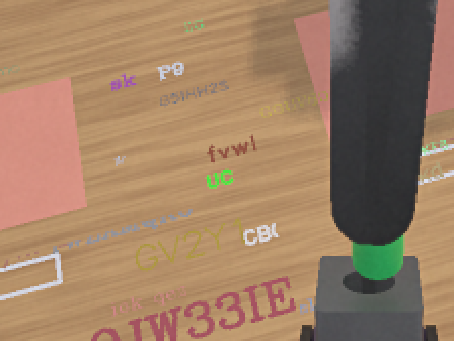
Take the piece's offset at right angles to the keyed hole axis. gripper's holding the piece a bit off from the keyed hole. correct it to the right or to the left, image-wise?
to the left
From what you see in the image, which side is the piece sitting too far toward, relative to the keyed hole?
The right
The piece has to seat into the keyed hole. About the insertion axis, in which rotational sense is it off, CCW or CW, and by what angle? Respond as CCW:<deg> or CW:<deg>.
CCW:18
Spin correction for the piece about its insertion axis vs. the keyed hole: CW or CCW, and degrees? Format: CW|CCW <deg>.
CW 18
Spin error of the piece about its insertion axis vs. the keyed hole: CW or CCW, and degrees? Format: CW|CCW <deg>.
CCW 18
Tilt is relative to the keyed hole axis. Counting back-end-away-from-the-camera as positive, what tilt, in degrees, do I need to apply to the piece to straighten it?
26 degrees
